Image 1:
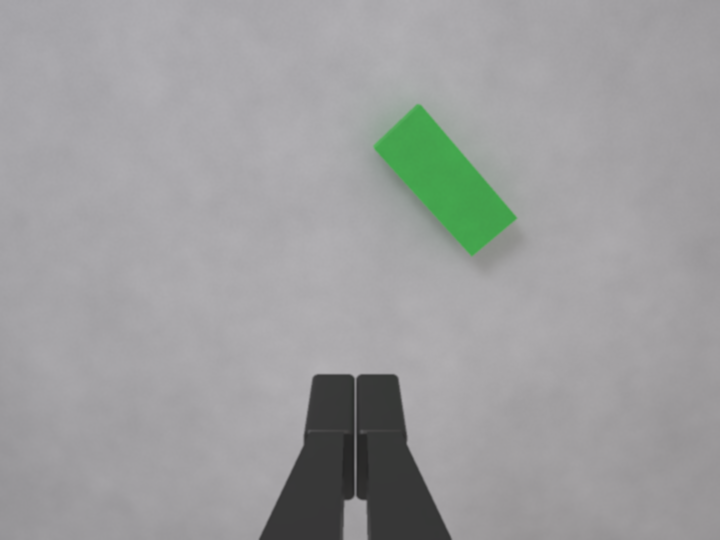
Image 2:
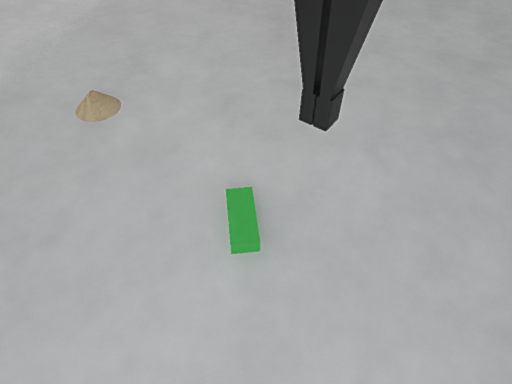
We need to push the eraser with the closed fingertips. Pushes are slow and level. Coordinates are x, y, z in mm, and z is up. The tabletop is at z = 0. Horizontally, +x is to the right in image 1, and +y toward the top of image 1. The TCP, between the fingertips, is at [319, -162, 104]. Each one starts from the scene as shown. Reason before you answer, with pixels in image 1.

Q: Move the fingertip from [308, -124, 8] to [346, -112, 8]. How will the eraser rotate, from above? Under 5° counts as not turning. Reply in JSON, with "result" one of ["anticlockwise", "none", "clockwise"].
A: Center of mass: [444, 181]
Path: [328, 191] to [422, 161]
Looking along the push, its line passes 11 mm left of the center of mass.
Pushing on the left turns it clockwise.
Answer: {"result": "clockwise"}

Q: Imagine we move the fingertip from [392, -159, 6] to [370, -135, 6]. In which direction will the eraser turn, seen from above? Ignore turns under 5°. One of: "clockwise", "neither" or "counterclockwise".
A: Center of mass: [444, 181]
Path: [522, 269] to [476, 216]
The line of the push goes through the center of mass.
That leaves almost no lever to turn it.
Answer: neither

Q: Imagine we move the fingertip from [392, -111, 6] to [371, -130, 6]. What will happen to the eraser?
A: Center of mass: [444, 181]
Path: [534, 157] to [479, 204]
Looking along the push, its line passes 17 mm left of the center of mass.
Pushing on the left turns it clockwise.
Answer: It slides, and turns clockwise by about 30° (seen from above).

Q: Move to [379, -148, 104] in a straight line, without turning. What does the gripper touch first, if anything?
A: Path of the gripper's tip: [355, 404] to [594, 353]
Height above the table: 104 mm to 104 mm
Nothing is in the way.
Answer: Nothing

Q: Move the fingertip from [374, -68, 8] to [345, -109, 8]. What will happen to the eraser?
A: Center of mass: [444, 181]
Path: [499, 42] to [420, 152]
Looking along the push, its line passes 15 mm right of the center of mass.
Pushing on the right turns it counterclockwise.
Answer: It slides, and turns counterclockwise by about 35° (seen from above).

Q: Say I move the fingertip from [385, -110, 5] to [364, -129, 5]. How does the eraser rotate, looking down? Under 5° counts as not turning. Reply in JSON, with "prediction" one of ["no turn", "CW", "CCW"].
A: Center of mass: [444, 181]
Path: [515, 154] to [462, 201]
Looking along the push, its line passes 12 mm left of the center of mass.
Pushing on the left turns it clockwise.
Answer: {"prediction": "CW"}

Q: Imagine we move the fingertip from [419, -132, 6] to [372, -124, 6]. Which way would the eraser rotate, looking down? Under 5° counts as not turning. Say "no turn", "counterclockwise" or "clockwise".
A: Center of mass: [444, 181]
Path: [591, 209] to [483, 189]
The line of the push goes through the center of mass.
The fingertip meets that side 54° from head-on, so it slides along it, and the force ends up left of the center of mass.
That turns it clockwise.
Answer: clockwise
